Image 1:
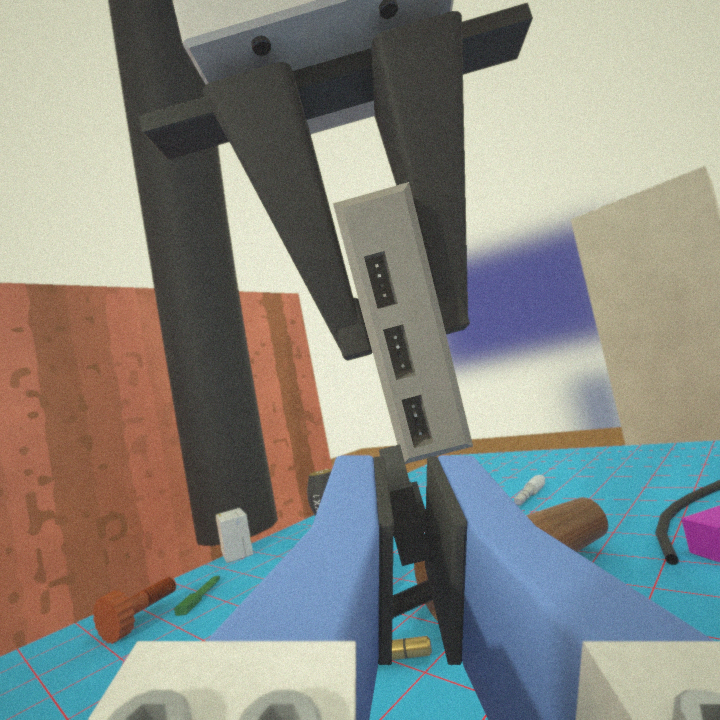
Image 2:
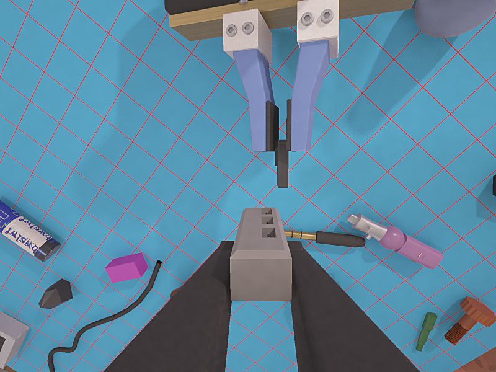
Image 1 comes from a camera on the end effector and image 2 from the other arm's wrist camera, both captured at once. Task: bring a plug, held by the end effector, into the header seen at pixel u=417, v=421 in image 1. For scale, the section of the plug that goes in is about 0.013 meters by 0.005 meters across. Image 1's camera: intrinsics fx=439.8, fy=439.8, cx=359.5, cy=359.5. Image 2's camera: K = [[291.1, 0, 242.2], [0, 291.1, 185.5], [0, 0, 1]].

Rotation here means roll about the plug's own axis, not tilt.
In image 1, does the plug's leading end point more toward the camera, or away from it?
Away

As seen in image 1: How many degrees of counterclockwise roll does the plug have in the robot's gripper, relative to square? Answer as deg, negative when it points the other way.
15
